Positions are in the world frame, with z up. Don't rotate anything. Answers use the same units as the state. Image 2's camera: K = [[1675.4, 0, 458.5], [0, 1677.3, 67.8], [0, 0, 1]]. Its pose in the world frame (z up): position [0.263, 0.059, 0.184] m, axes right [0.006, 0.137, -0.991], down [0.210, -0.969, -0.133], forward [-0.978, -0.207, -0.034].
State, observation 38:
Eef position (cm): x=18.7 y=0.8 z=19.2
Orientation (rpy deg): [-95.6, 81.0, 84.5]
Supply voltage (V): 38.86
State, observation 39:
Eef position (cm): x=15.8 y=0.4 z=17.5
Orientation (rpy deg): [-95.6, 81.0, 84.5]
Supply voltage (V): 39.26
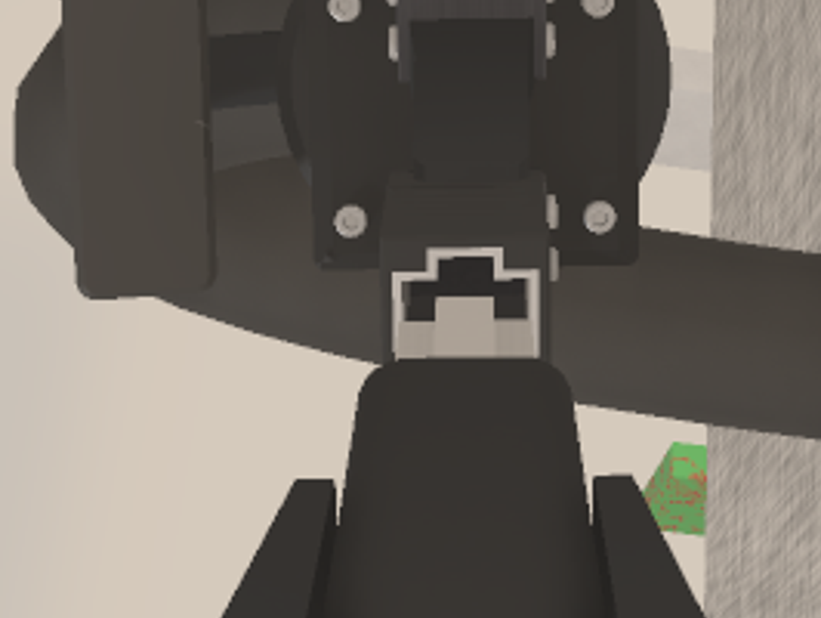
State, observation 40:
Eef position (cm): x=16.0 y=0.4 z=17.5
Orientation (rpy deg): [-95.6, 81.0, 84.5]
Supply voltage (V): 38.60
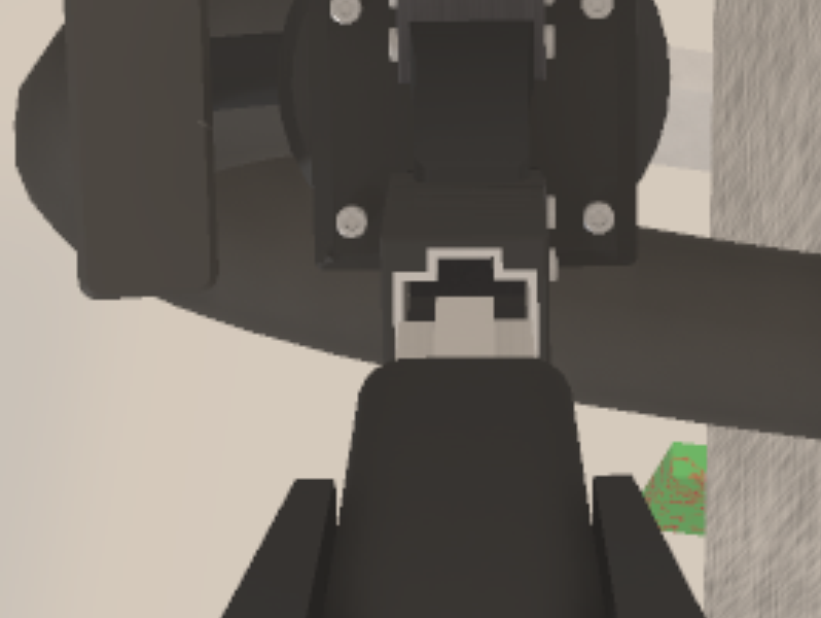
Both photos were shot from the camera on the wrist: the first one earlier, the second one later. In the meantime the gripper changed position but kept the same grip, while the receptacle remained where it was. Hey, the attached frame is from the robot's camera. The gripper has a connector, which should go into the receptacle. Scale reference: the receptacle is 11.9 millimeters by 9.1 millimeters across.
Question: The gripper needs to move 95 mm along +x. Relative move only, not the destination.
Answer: x=9.5 y=0.0 z=0.0
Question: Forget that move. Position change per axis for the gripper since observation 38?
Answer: x=-2.7 y=-0.4 z=-1.7
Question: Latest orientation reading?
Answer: [-95.6, 81.0, 84.5]
